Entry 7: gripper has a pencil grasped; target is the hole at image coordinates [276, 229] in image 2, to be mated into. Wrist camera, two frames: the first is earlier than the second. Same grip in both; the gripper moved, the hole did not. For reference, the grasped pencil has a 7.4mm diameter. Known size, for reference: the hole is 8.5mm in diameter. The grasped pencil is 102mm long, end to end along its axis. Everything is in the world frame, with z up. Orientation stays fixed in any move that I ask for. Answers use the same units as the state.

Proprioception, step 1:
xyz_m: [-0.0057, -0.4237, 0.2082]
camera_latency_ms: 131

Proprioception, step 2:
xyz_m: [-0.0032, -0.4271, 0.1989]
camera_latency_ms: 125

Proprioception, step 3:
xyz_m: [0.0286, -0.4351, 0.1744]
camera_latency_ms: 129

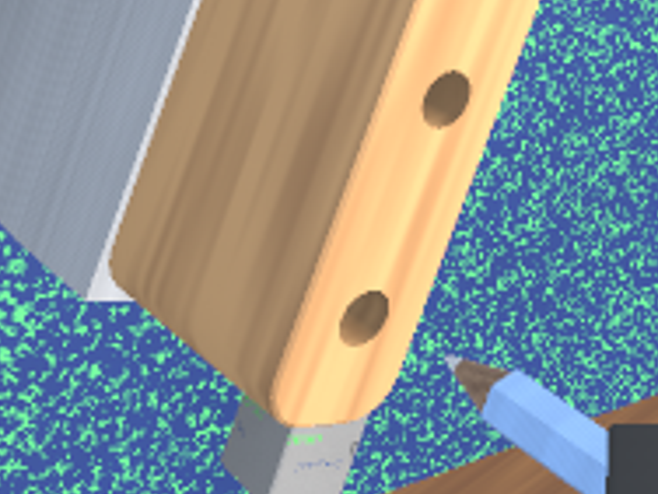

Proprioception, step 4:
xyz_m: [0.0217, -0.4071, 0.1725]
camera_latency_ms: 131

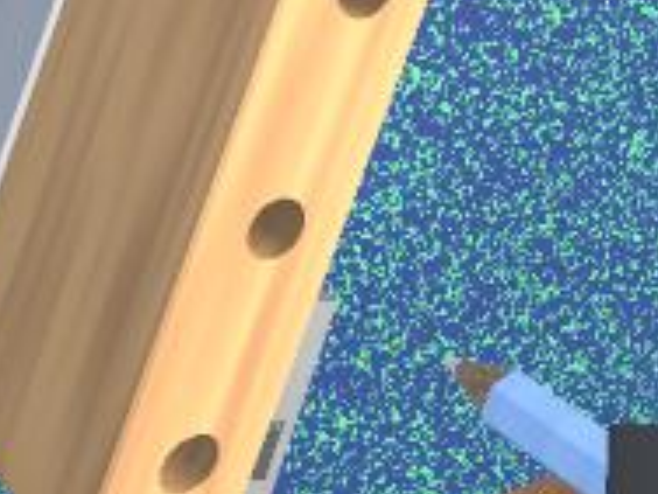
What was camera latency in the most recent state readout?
131 ms
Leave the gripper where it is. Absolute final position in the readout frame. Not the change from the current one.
[0.0217, -0.4071, 0.1725]
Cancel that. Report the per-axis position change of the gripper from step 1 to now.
[0.0274, 0.0166, -0.0357]
